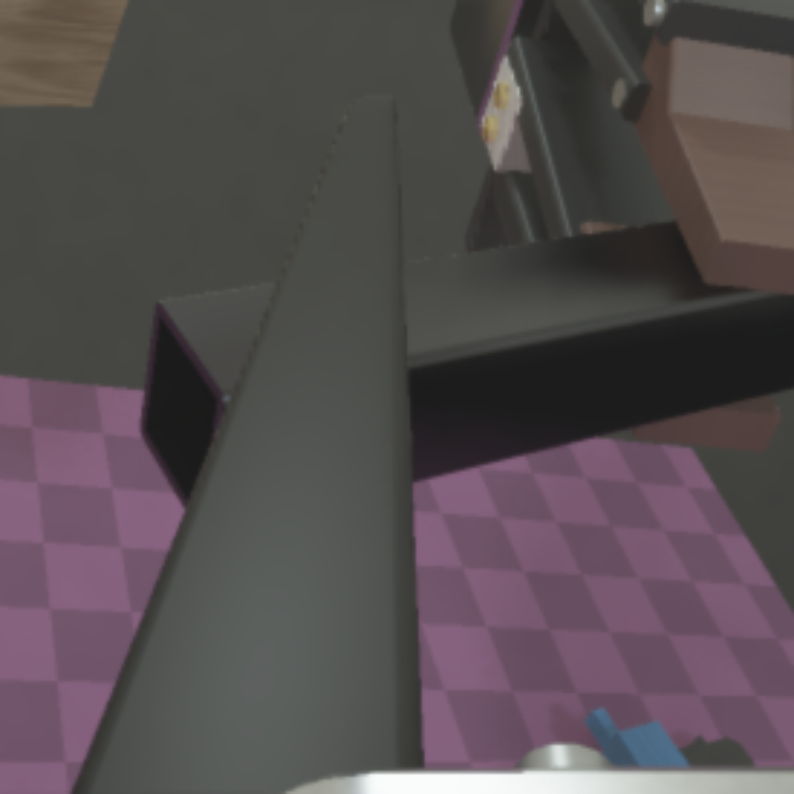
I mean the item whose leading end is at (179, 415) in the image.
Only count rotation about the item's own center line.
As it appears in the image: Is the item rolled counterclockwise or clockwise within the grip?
Counterclockwise
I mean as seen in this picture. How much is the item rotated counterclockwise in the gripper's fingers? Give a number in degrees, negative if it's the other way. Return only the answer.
7.9
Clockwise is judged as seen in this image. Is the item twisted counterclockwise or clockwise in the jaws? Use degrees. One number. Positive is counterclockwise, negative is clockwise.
7.9
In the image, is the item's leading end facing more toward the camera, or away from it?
Toward
